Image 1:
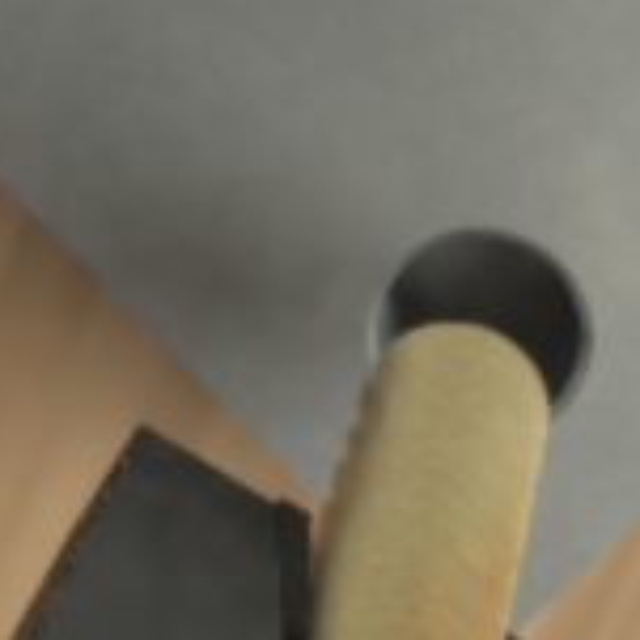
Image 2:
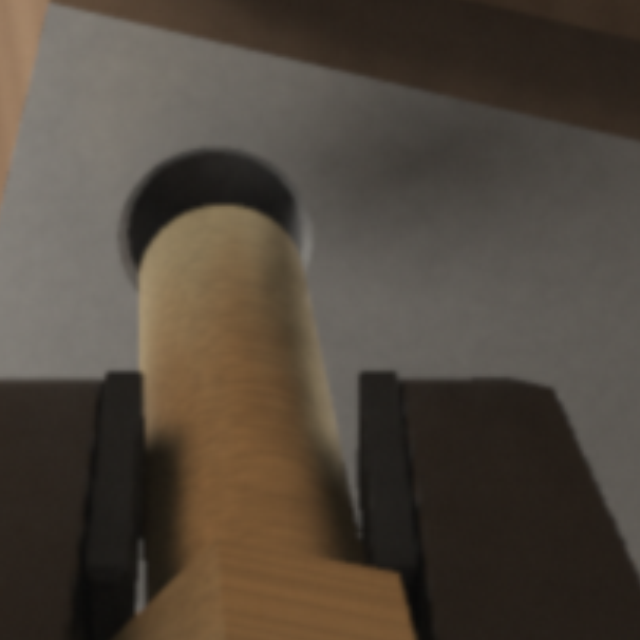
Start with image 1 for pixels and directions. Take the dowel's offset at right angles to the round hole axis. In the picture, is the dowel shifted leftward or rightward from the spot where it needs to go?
It's shifted leftward.

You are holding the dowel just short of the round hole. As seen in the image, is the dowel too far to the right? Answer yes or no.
No

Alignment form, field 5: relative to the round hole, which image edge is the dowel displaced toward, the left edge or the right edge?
Left edge

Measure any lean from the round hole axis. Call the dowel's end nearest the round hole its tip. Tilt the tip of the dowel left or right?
Left

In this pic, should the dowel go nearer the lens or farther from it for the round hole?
Nearer

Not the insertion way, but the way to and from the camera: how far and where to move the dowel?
1 mm closer to the camera

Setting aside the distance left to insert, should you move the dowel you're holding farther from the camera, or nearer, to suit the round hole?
Nearer

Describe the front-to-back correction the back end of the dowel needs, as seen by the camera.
Leaning toward the camera
